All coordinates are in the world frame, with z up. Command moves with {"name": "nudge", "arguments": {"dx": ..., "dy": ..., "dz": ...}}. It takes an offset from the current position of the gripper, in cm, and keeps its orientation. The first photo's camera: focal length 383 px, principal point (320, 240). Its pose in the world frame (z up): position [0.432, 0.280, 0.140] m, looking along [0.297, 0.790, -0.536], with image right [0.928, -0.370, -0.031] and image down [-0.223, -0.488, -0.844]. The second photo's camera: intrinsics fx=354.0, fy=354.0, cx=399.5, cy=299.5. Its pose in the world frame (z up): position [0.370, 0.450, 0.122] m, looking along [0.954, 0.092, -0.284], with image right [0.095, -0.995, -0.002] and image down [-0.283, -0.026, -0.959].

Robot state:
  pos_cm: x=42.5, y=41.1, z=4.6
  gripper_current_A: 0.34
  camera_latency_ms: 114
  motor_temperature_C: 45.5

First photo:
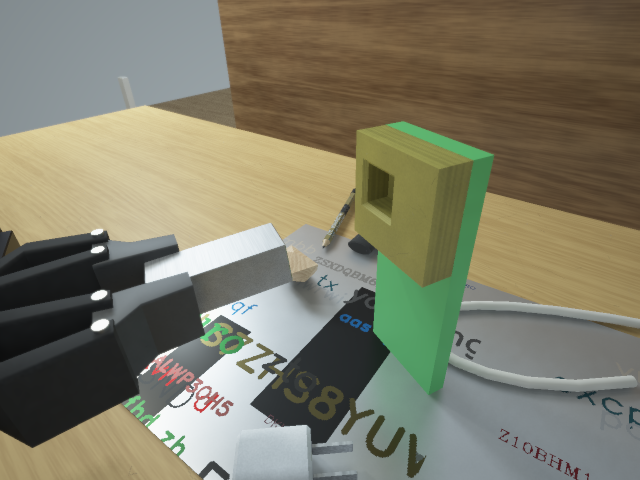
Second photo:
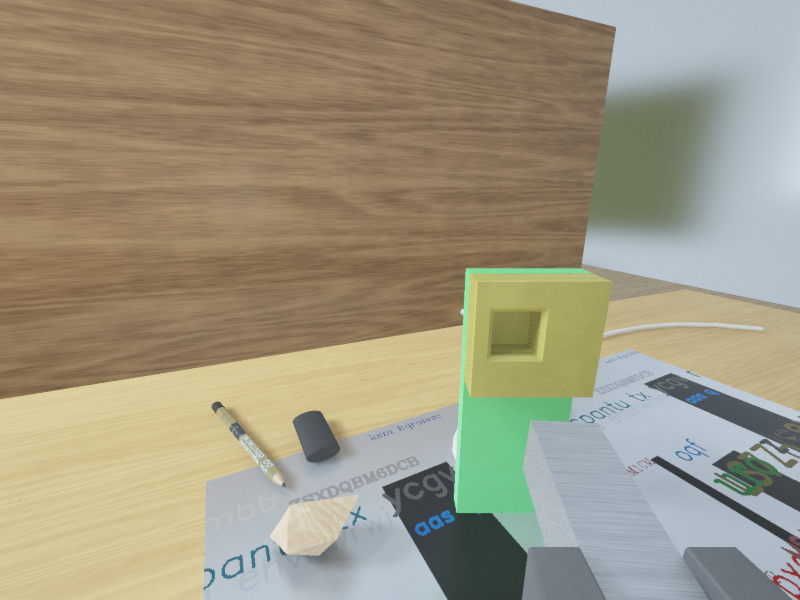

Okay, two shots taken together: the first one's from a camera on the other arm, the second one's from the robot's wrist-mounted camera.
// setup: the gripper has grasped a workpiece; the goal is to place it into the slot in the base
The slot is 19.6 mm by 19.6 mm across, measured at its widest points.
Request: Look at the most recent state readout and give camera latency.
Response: 114 ms
